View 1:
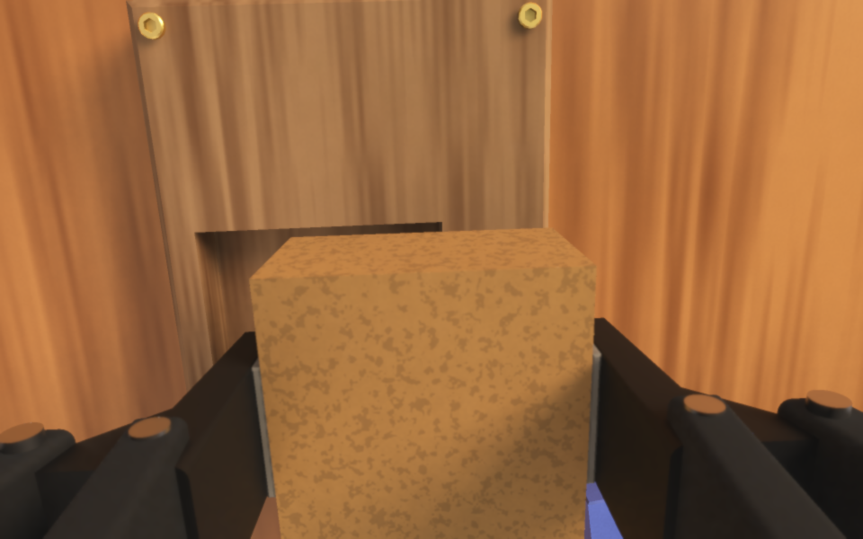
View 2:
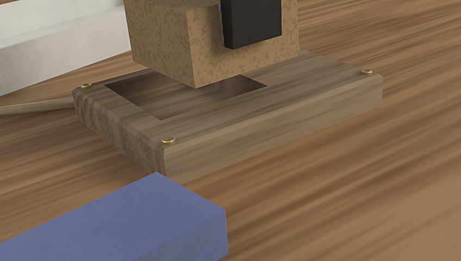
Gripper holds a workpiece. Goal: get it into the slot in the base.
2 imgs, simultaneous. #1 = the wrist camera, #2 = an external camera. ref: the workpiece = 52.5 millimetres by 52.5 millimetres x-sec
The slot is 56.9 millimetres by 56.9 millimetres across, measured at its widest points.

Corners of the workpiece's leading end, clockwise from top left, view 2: (133, 60), (228, 34), (299, 55), (195, 88)
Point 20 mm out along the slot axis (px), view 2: (179, 44)
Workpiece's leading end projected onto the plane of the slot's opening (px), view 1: (423, 323)
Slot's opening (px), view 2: (183, 85)
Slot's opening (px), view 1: (329, 342)
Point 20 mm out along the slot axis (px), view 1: (317, 377)
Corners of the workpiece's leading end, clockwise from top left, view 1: (290, 237), (552, 227), (546, 455), (314, 465)
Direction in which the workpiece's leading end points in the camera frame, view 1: [-0.02, -0.27, 0.96]

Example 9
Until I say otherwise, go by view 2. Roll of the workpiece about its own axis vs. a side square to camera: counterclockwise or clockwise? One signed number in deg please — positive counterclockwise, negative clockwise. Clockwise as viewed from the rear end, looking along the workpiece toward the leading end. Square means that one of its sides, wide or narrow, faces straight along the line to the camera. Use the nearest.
+32
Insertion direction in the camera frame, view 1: [-0.05, -0.25, 0.97]

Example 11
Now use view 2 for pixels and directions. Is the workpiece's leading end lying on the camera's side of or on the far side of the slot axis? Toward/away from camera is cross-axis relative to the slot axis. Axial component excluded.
Camera's side
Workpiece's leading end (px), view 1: (426, 353)
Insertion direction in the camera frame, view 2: [0.06, 0.91, 0.42]

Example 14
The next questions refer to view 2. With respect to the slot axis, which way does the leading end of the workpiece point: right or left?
Right

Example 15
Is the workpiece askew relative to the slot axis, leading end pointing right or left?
Right
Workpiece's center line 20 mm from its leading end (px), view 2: (209, 12)
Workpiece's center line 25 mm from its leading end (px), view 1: (428, 412)
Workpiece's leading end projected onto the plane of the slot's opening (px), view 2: (217, 96)
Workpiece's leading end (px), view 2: (214, 58)

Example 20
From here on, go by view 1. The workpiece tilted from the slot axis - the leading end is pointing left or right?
Right
